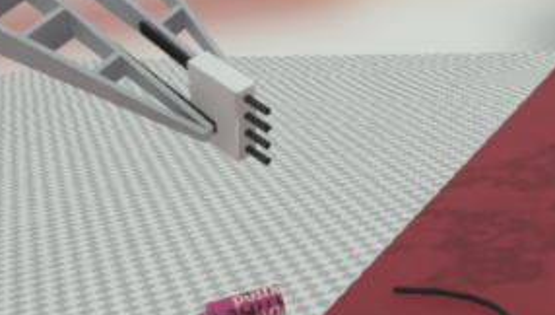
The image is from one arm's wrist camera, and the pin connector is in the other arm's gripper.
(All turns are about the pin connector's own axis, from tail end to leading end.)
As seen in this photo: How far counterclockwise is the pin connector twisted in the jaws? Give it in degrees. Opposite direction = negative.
-15
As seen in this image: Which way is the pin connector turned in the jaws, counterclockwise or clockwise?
clockwise
